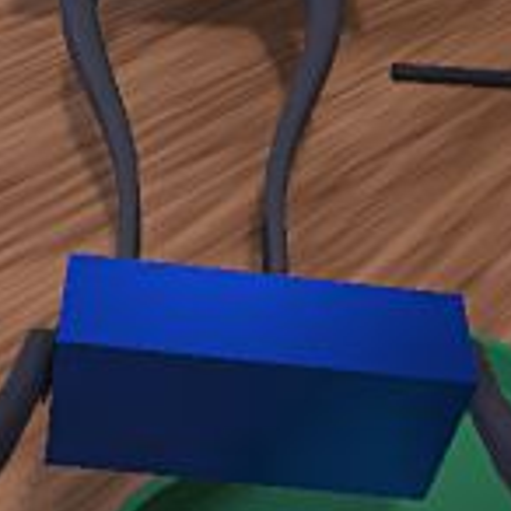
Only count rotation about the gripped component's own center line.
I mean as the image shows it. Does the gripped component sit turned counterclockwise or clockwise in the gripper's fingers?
Clockwise
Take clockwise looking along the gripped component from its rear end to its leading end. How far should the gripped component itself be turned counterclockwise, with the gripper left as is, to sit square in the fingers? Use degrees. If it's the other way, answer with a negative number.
9
